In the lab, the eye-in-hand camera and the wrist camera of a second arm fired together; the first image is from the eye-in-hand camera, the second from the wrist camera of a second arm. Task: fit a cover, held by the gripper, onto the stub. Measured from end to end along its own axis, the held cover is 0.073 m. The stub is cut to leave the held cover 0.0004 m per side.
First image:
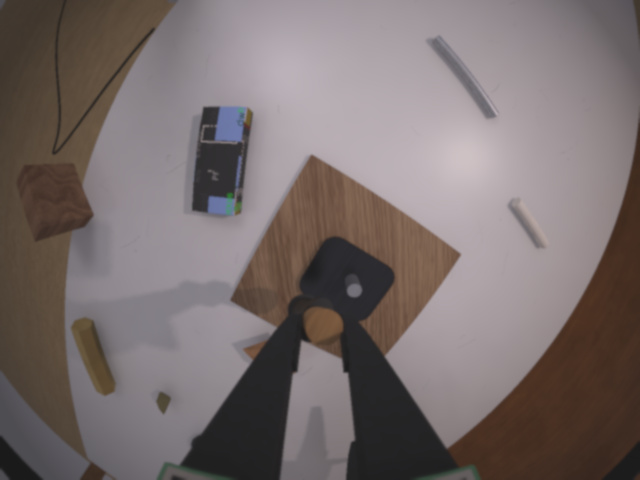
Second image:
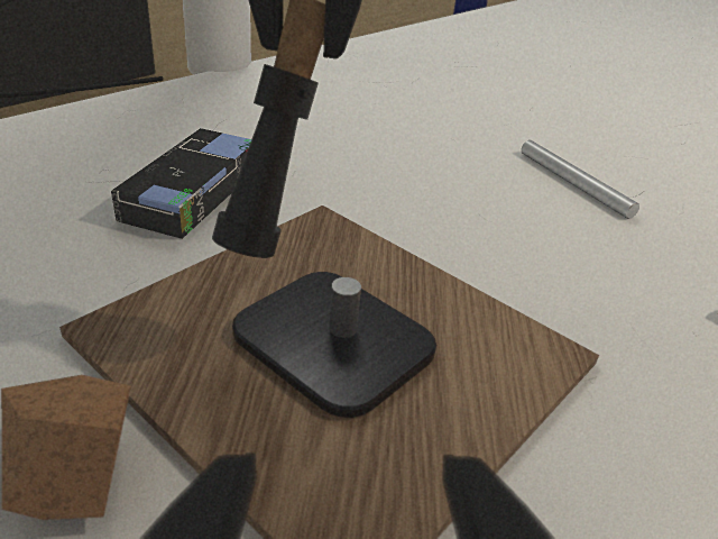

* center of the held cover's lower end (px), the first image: (303, 310)
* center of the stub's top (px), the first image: (354, 290)
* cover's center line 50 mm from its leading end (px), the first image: (314, 319)
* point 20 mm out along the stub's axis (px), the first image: (358, 304)
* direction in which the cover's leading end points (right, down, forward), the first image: [-0.16, 0.19, 0.97]
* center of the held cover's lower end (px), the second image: (243, 246)
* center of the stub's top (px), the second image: (346, 285)
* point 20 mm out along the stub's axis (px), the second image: (350, 233)
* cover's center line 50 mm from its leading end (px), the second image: (289, 84)
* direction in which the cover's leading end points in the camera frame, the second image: [-0.30, 0.93, 0.22]
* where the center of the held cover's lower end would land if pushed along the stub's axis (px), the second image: (244, 281)
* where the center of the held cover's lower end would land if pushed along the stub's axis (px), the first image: (304, 300)
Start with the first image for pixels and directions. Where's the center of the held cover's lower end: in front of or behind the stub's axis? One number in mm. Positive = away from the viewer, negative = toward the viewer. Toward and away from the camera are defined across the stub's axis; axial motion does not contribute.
4.8
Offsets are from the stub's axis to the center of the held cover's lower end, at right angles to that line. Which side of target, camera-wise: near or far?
Far.
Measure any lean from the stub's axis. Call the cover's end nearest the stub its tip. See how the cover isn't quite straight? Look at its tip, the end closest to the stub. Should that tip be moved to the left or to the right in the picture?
Right
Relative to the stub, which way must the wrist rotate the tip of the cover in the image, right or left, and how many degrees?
Right, 11 degrees
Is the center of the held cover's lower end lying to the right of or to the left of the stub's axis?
left
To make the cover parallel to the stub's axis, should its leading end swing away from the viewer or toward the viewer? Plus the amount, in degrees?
toward, 23°
